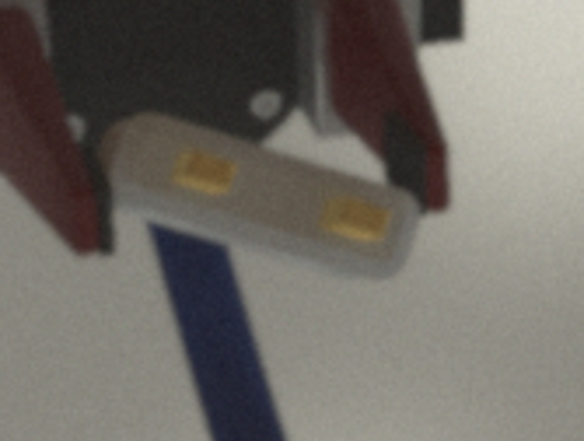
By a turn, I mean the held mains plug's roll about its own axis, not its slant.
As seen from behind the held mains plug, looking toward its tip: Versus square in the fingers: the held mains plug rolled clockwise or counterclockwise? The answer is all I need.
Counterclockwise
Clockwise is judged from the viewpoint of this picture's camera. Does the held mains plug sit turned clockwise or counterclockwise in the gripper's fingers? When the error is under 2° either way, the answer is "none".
Clockwise
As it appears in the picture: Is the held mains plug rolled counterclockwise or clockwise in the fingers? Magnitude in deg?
Clockwise, 24°
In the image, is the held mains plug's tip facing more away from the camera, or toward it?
Toward
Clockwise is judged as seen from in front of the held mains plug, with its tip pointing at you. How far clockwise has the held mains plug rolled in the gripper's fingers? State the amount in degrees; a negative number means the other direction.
24
